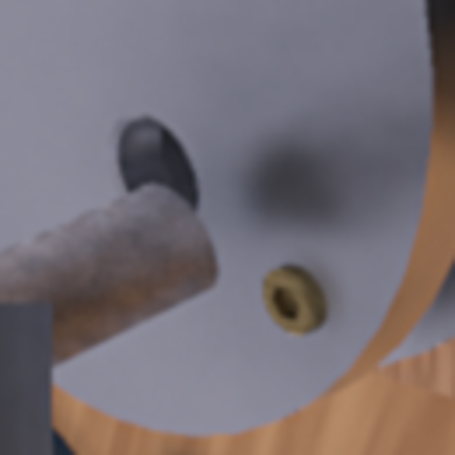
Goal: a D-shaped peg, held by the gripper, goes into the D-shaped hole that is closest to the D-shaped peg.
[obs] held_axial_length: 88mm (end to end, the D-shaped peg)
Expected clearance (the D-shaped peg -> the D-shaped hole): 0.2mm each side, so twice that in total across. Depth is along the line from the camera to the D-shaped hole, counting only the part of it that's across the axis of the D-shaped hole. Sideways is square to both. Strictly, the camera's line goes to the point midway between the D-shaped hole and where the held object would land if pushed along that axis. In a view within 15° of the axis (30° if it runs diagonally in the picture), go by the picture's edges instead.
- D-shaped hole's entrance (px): [152, 175]
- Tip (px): [173, 242]
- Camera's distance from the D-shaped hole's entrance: 18.7 cm
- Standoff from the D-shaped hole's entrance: 8.4 mm
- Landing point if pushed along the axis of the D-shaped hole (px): [234, 218]
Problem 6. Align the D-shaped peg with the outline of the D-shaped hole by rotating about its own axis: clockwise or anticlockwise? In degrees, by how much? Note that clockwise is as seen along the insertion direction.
2° anticlockwise
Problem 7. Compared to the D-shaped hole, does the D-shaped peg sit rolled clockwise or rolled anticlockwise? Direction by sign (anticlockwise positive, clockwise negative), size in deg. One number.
-2
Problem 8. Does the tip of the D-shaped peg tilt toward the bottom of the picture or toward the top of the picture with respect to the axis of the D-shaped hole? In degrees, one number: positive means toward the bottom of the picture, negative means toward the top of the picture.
-4
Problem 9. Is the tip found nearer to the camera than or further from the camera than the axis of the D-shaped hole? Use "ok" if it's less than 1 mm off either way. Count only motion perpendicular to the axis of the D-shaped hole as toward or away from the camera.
Nearer
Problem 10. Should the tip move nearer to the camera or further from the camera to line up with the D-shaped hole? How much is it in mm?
9.6 mm further
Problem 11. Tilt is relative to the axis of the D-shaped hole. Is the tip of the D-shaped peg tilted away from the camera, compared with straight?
No
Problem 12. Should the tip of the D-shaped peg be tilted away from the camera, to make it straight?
Yes
